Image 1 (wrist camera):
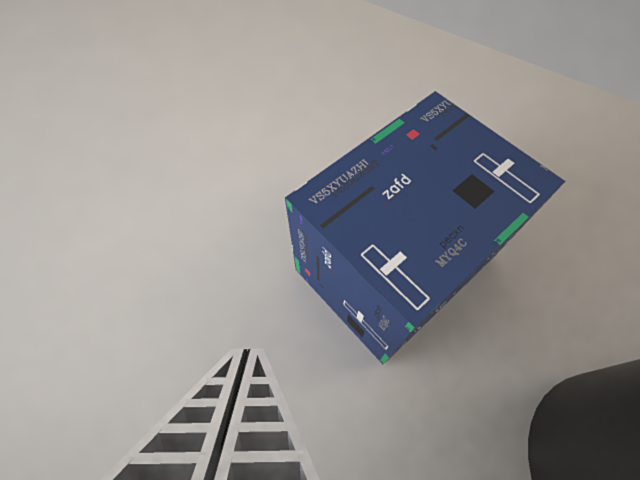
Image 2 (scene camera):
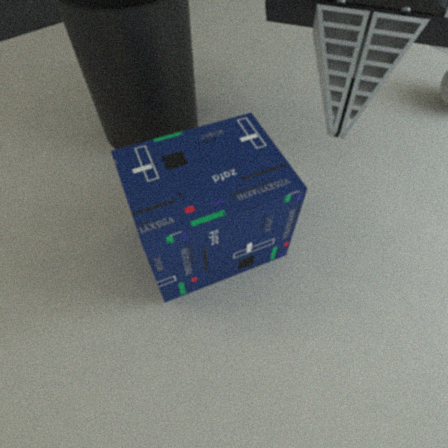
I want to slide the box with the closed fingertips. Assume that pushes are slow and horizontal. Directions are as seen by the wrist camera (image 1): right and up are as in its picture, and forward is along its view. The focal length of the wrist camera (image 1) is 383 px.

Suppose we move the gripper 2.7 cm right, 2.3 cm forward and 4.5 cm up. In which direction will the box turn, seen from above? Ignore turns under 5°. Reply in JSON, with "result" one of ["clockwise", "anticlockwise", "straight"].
{"result": "clockwise"}

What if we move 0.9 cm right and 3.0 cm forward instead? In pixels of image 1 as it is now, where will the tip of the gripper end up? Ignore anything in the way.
(286, 337)

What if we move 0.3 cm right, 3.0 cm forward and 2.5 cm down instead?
(271, 402)
